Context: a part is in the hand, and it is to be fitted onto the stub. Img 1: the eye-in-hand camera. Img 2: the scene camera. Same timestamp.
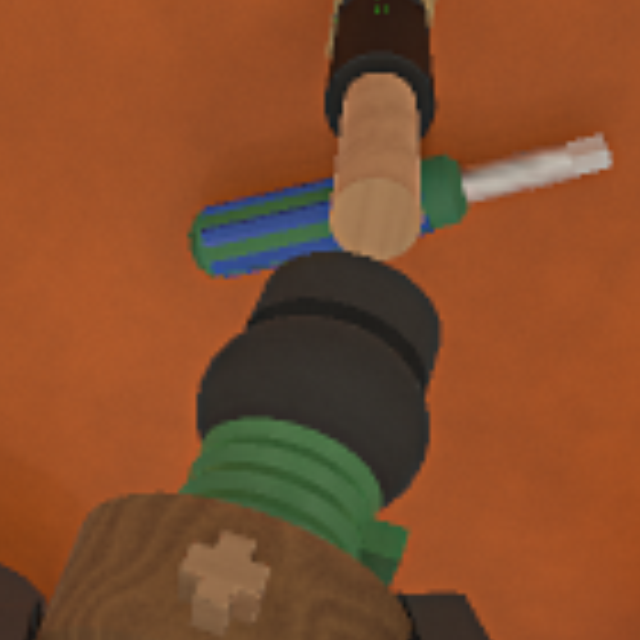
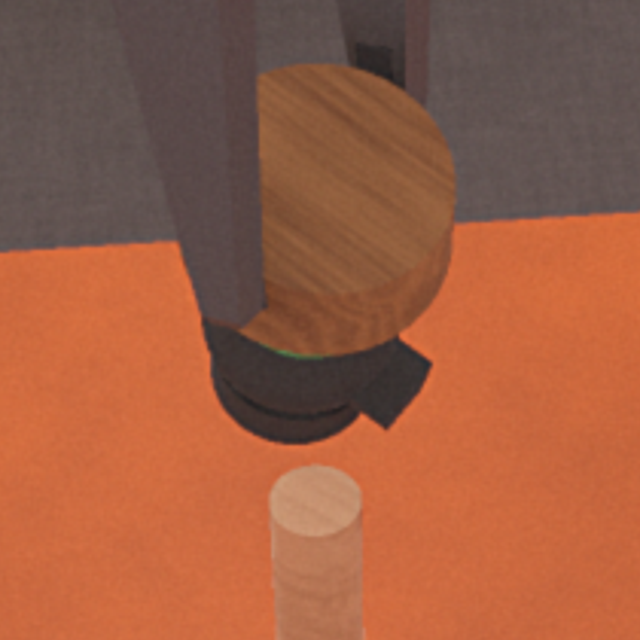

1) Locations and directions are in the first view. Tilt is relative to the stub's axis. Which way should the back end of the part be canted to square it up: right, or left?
It should be canted right.
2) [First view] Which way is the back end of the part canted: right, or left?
It's canted left.
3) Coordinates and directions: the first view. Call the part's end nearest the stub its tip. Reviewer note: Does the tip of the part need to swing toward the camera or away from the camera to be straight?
The tip needs to swing 13° away from the camera.
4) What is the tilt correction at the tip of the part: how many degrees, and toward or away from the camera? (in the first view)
13° away from the camera
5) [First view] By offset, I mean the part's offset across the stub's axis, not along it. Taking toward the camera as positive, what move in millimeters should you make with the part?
-1.6 mm
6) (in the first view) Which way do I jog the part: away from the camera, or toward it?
away
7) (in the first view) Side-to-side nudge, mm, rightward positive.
2.5 mm
